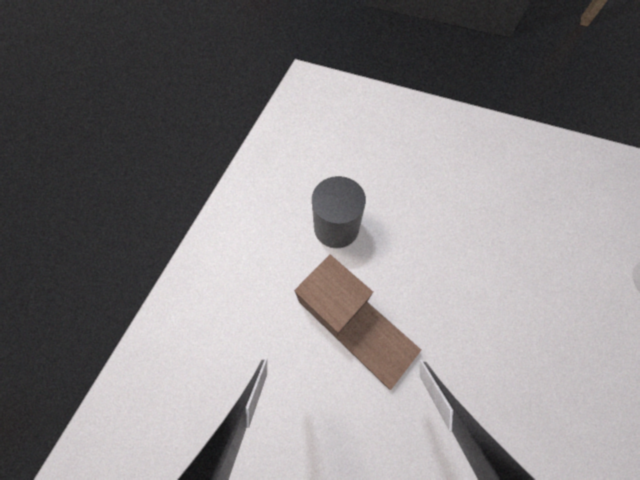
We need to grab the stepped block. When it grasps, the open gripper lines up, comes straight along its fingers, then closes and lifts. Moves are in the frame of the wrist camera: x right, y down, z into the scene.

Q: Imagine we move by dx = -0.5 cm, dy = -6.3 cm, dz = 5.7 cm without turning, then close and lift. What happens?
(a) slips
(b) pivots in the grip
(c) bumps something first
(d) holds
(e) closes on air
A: e
